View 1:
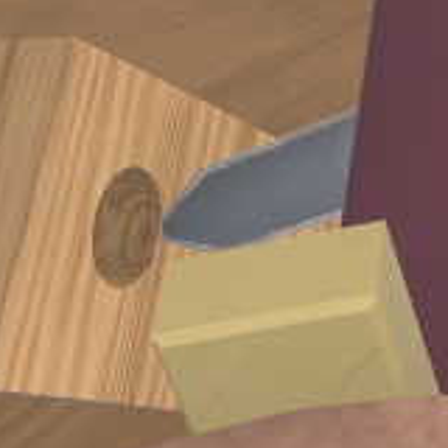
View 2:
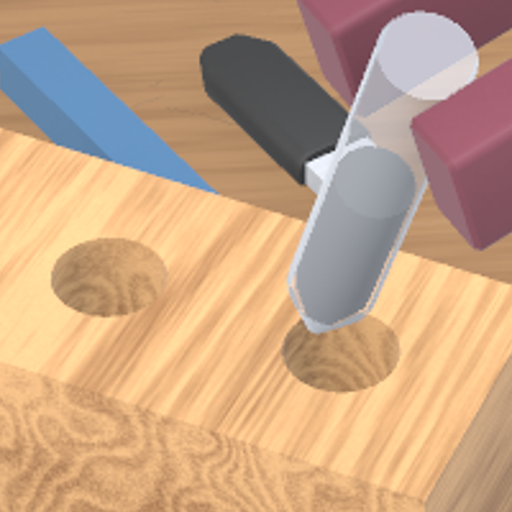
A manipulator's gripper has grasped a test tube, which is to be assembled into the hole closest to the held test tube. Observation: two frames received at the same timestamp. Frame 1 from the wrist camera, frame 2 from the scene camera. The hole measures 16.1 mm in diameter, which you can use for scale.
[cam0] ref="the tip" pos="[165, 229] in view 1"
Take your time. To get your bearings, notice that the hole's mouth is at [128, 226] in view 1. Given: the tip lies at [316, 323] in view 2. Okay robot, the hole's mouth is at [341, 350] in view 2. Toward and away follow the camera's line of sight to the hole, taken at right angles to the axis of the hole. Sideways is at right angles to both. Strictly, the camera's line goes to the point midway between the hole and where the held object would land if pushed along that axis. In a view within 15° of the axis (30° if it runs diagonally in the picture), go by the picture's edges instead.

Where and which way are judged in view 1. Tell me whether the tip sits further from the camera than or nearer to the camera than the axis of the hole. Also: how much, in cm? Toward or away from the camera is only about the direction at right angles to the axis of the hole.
Further, 0.35 cm
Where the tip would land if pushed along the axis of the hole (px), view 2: [316, 344]
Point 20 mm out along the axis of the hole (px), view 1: [249, 230]
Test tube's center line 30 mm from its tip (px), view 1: [316, 174]
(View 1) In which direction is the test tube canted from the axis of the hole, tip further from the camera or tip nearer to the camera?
Further
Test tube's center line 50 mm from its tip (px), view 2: [394, 135]
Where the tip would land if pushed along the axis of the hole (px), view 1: [142, 228]
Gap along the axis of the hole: 0.39 cm
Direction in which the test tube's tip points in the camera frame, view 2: [-0.23, 0.50, 0.84]
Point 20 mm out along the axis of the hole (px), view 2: [343, 241]
